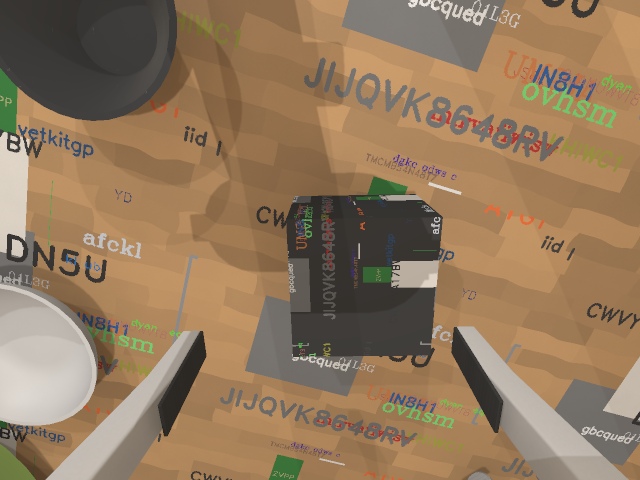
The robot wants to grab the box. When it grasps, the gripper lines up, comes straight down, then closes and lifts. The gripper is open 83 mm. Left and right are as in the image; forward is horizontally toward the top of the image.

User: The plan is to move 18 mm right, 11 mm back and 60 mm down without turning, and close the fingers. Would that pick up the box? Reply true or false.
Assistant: false
